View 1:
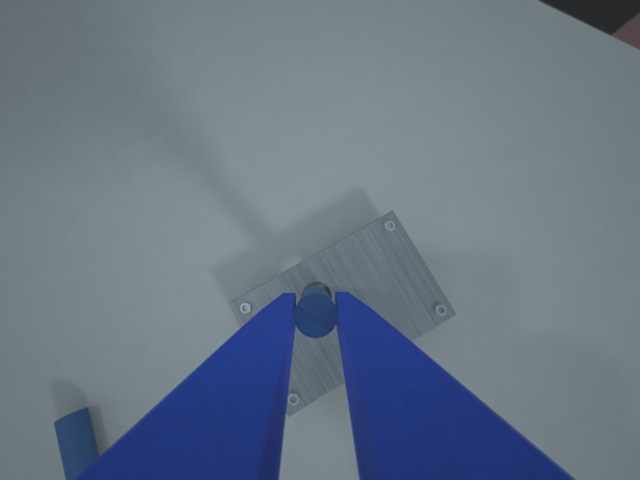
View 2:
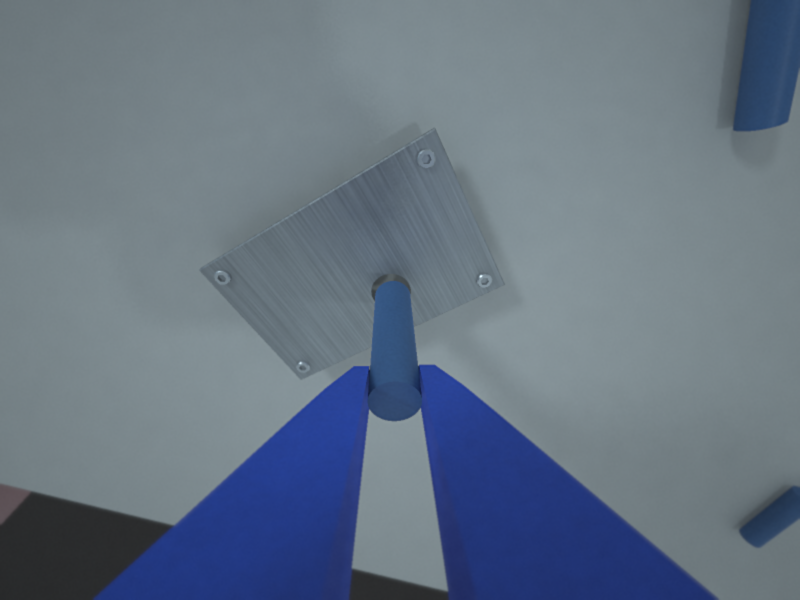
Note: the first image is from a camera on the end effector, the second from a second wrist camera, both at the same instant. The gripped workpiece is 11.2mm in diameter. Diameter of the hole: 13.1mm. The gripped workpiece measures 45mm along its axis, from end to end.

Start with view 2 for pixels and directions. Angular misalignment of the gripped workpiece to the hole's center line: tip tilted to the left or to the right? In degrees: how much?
0 deg

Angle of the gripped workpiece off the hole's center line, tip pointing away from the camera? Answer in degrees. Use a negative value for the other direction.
0

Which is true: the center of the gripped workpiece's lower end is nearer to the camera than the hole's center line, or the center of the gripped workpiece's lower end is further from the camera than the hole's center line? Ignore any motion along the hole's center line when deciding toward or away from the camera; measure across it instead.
nearer

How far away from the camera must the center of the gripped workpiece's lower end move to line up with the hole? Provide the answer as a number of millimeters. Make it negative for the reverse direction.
1

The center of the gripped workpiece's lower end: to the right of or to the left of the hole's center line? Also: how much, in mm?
right, 1 mm

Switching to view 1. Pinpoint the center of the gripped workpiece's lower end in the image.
(315, 299)

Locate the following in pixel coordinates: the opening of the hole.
(316, 296)

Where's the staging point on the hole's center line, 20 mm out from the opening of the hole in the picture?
(317, 301)

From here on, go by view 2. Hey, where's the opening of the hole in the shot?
(391, 291)

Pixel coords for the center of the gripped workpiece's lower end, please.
(392, 296)

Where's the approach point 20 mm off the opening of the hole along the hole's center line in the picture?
(391, 325)

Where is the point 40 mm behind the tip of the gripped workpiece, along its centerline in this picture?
(394, 385)

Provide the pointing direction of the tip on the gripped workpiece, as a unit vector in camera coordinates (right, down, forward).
[-0.03, -0.49, 0.87]

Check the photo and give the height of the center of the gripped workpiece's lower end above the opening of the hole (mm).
5 mm

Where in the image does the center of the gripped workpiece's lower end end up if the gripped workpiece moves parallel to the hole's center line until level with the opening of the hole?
(392, 289)

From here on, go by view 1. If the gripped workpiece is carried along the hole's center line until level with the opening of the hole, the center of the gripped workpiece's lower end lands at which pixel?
(315, 298)
